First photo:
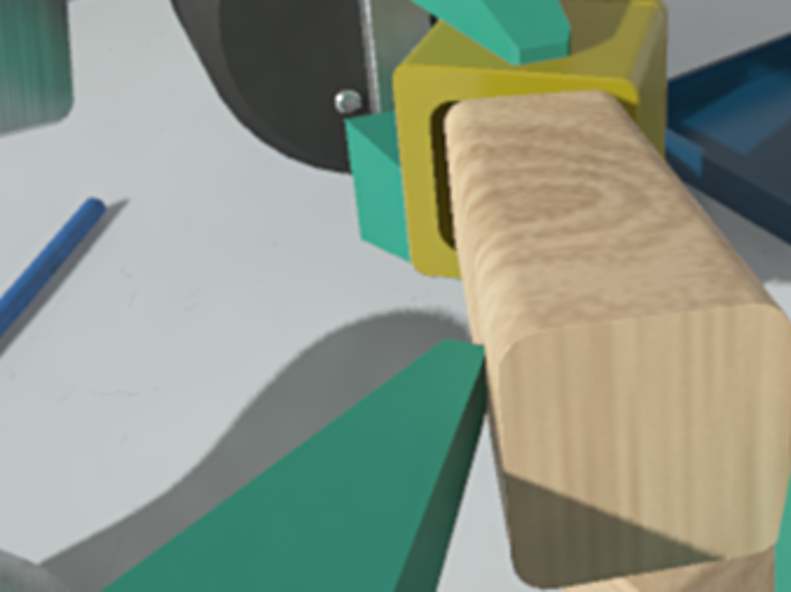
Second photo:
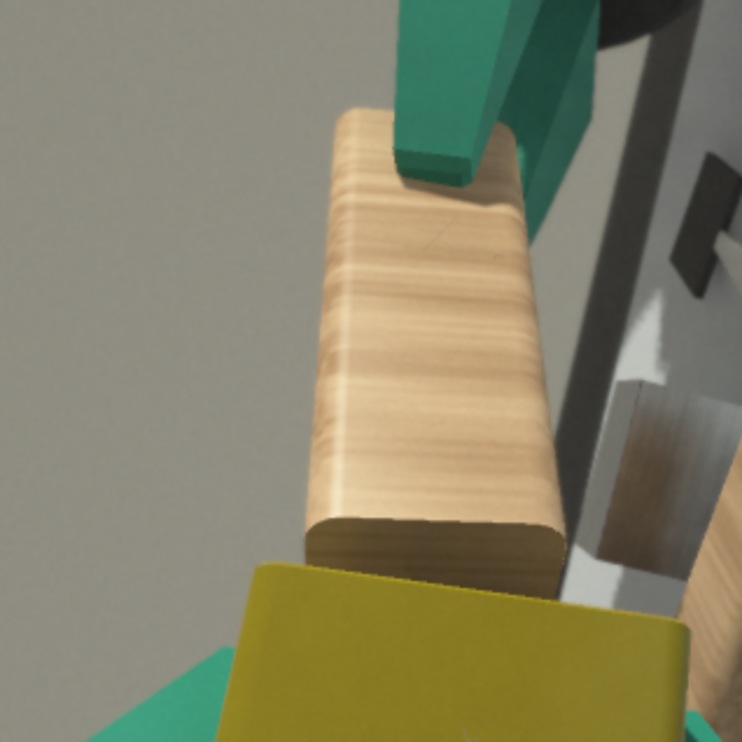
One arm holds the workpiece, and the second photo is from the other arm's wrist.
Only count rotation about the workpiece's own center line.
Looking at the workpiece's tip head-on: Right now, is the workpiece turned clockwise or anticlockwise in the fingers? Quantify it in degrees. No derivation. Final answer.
9.1° clockwise
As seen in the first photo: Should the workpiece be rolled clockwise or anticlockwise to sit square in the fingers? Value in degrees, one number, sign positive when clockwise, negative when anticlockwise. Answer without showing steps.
9.1
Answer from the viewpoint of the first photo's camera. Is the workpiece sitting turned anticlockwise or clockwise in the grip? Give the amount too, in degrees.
9.1° anticlockwise
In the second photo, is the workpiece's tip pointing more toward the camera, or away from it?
toward
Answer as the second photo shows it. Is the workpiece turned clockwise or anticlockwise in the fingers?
clockwise
